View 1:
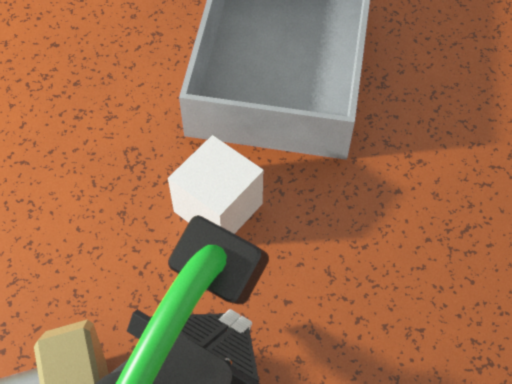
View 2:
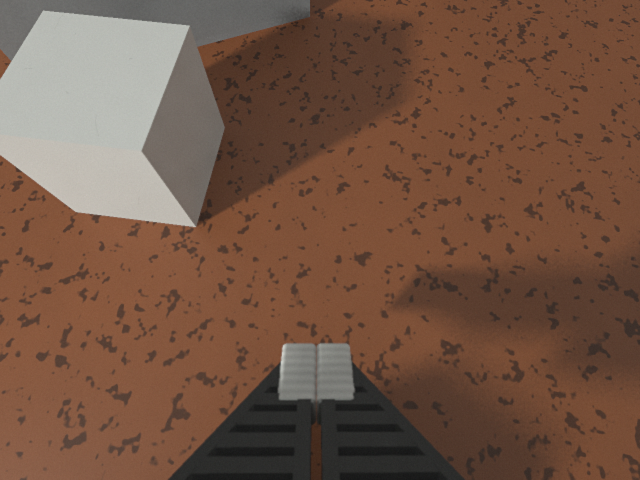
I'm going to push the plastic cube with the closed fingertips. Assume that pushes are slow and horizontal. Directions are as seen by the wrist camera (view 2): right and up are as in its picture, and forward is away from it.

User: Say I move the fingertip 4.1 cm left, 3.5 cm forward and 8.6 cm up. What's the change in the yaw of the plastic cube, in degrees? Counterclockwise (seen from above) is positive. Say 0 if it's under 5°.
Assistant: 23

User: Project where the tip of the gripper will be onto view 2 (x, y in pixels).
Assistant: [200, 81]

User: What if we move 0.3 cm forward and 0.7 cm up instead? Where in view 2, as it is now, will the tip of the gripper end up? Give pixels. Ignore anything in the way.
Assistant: [316, 323]
